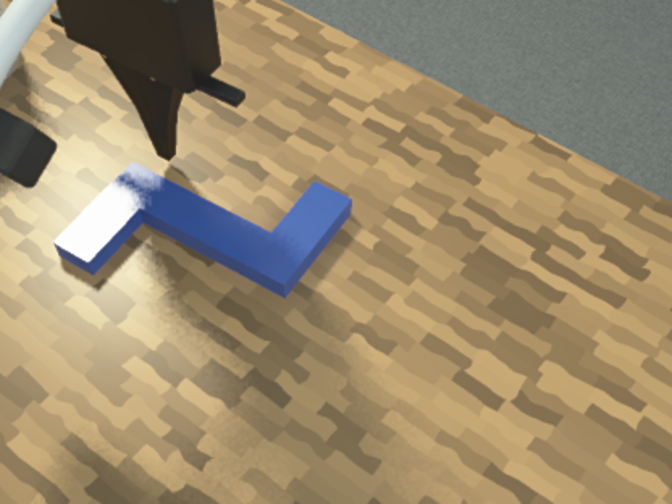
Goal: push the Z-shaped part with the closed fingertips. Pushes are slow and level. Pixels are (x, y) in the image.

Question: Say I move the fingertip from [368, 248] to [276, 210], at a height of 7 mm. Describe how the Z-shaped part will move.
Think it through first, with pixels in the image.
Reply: In the image, it goes mostly left.
The center of mass is at [205, 227].
The push's line passes above the center of mass.
Pushing left, above the center of mass, turns it counterclockwise.
Answer: It slides, and turns counterclockwise by about 10° (seen from above).
